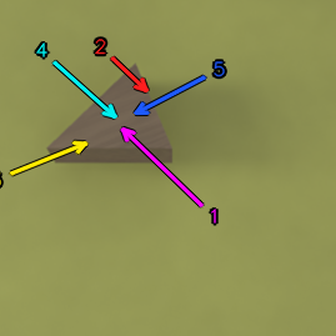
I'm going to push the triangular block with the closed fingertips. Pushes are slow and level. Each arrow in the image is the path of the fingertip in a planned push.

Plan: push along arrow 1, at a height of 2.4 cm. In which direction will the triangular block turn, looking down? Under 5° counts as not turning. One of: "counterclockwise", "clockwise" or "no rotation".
counterclockwise
